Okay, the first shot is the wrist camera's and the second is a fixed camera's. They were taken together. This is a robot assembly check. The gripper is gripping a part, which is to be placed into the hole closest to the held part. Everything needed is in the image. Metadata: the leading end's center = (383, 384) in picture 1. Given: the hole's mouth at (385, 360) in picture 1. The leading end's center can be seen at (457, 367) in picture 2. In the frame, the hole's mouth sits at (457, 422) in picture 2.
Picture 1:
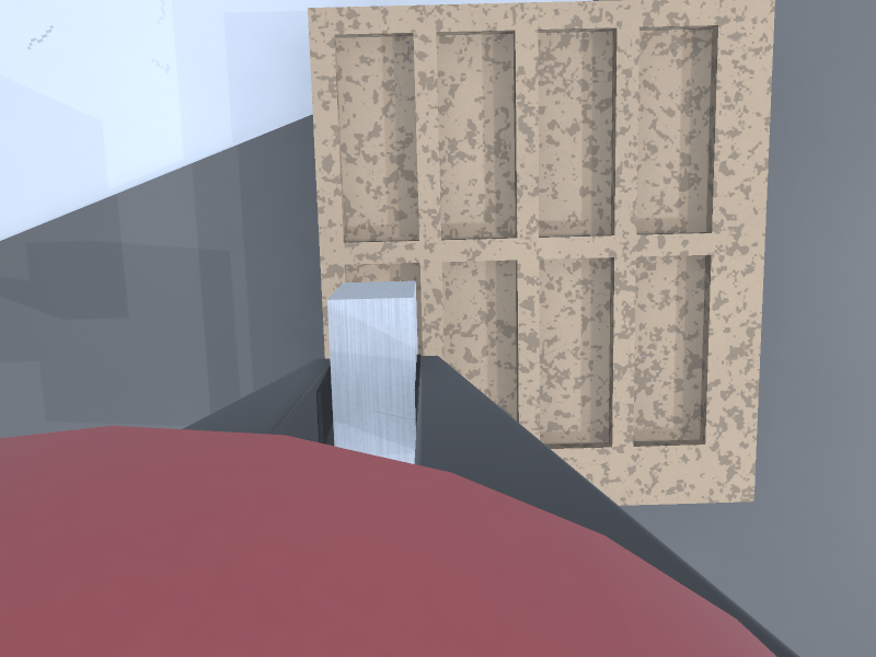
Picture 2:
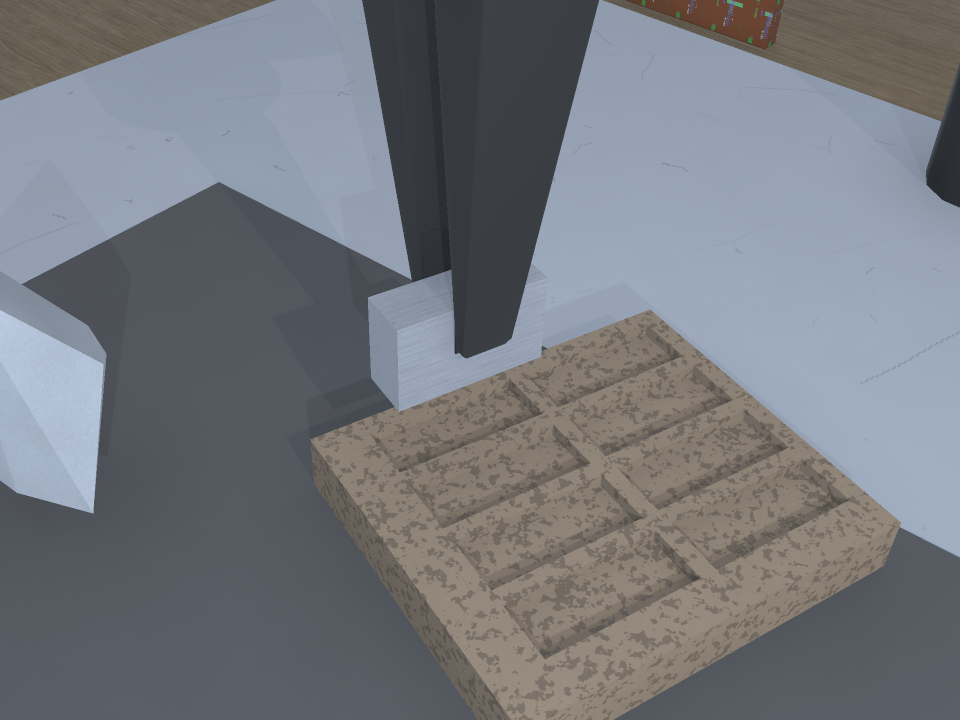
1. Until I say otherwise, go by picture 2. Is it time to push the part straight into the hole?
Yes. It's lined up and straight, so guide it straight in.
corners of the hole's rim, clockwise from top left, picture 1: (344, 264), (420, 262), (425, 452), (353, 454)
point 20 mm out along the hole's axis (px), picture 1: (381, 379)
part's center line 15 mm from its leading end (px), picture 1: (379, 402)
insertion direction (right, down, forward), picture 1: [-0.01, -0.17, 0.99]
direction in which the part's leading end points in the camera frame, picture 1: [-0.01, -0.17, 0.99]
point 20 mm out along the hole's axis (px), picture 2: (458, 369)
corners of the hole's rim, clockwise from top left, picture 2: (368, 432), (509, 378), (543, 413), (399, 472)
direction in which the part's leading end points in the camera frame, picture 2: [-0.03, 0.76, 0.64]
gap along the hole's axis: 22 mm
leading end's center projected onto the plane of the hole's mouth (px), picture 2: (455, 424)
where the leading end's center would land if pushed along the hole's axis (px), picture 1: (388, 363)
